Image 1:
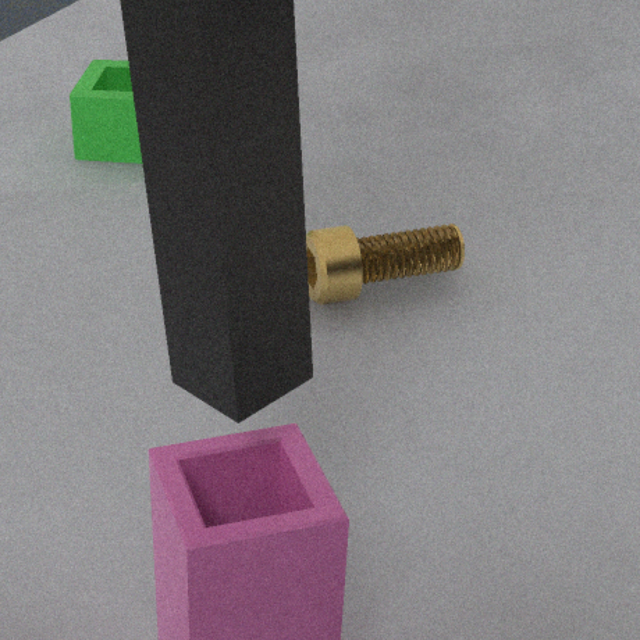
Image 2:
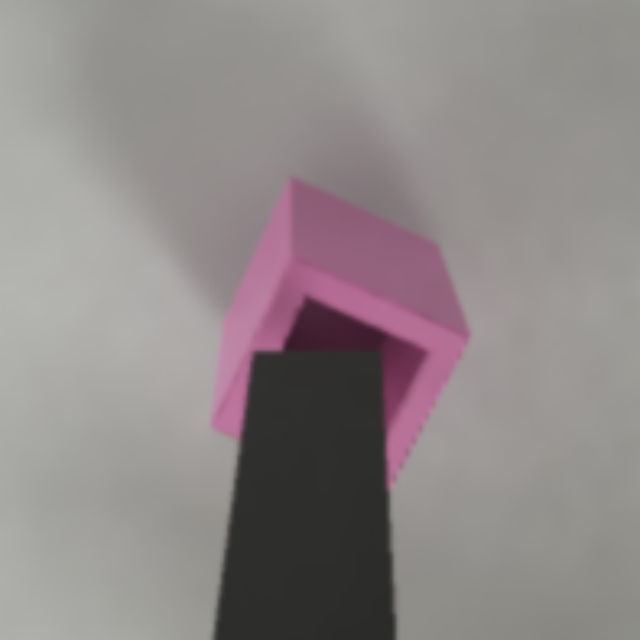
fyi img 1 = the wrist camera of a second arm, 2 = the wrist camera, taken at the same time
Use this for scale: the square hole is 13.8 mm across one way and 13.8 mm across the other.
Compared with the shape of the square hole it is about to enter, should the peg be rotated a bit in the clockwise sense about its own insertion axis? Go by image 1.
Yes
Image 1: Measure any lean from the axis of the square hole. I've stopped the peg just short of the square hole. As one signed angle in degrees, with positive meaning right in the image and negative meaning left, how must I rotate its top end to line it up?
5°
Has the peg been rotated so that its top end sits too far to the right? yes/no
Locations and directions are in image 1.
no
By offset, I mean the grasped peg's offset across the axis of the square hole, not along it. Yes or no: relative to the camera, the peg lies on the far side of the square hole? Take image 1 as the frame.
Yes
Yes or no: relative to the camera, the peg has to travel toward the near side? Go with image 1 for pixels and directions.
Yes
